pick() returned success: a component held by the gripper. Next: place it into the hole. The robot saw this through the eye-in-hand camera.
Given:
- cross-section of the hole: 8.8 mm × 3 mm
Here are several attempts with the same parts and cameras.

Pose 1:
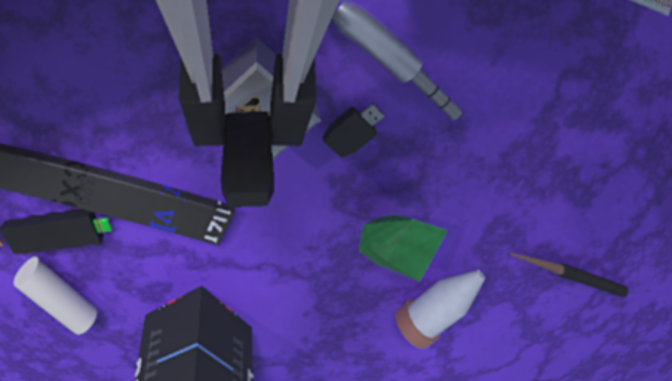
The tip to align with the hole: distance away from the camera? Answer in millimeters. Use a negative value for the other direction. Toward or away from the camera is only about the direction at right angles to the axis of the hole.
2.8
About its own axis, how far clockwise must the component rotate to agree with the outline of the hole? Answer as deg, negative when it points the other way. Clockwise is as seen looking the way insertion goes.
-43
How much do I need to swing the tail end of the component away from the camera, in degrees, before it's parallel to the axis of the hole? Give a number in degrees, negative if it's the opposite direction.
0
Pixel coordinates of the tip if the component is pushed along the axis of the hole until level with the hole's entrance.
x=247, y=99

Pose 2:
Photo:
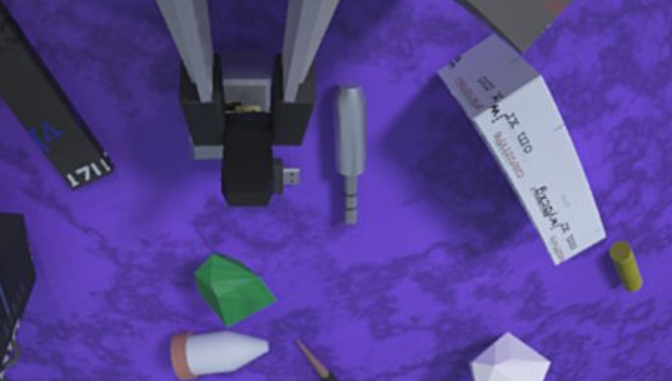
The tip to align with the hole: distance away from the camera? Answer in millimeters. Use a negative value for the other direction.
1.0
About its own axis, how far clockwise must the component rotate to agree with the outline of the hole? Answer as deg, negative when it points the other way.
0
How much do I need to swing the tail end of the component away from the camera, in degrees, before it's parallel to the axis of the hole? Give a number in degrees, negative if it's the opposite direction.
0
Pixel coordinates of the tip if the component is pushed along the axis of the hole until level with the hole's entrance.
x=247, y=105

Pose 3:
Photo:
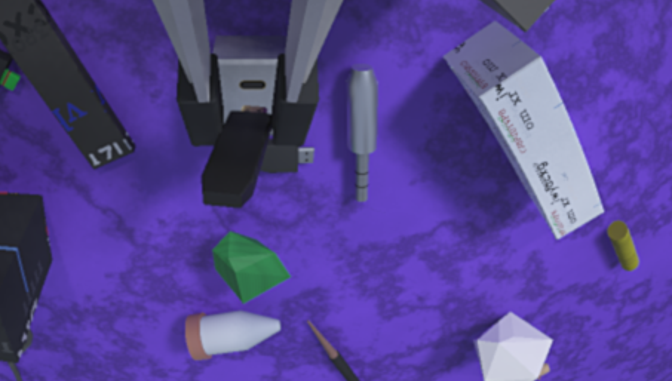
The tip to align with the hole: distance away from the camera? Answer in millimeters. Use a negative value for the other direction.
-1.3
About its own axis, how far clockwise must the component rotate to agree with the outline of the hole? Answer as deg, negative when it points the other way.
0
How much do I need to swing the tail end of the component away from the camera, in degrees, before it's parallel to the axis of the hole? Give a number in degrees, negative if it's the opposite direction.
0
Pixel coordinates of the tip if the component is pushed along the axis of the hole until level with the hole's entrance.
x=254, y=88

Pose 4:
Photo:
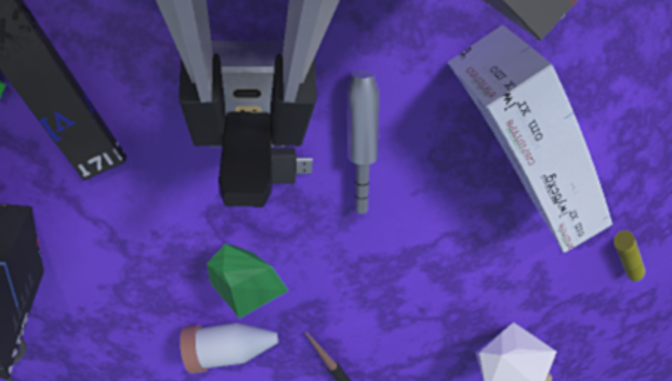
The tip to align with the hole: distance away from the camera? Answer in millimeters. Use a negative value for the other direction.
-2.6
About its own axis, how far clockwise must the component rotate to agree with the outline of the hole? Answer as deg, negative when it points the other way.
0
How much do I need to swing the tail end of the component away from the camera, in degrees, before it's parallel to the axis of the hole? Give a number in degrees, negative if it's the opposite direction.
0
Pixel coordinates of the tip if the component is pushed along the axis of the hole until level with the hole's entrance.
x=248, y=100

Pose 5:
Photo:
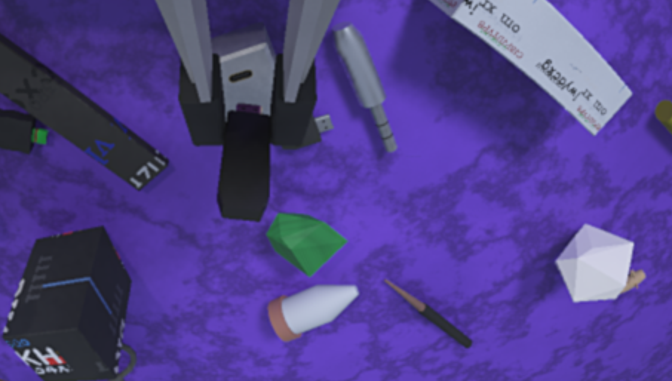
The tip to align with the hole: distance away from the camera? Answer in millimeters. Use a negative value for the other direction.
1.8
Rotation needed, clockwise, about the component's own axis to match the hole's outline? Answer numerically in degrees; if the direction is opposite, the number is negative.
-27
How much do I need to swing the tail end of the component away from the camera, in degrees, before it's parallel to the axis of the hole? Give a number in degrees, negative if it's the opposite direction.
-6
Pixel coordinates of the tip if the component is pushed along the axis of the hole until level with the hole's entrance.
x=247, y=71

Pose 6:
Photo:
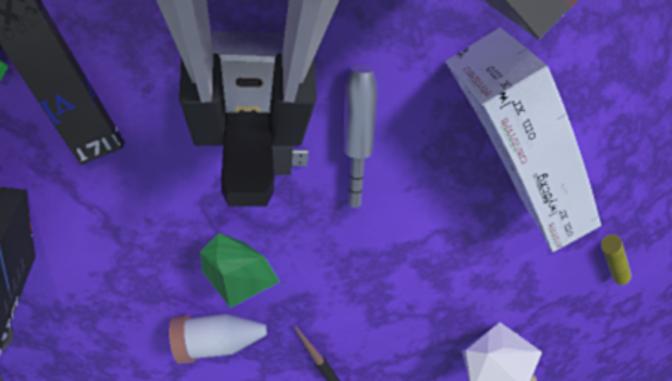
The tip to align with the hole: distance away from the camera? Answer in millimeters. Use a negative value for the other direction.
-4.7
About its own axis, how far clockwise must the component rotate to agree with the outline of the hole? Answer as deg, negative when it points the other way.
3
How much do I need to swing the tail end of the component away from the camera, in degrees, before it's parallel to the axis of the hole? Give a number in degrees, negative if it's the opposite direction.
0
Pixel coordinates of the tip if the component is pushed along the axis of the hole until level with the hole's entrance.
x=247, y=95

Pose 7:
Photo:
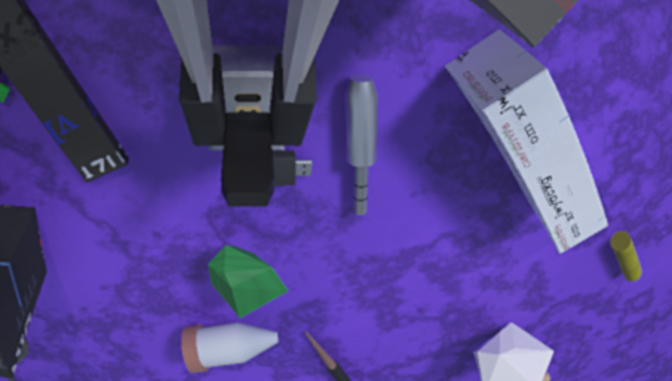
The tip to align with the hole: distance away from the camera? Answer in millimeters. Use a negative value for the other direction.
0.0
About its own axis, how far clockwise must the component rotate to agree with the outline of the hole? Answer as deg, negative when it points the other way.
0
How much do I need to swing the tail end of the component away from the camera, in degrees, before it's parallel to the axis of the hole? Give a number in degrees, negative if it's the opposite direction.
0
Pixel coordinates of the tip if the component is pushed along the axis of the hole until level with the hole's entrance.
x=247, y=98
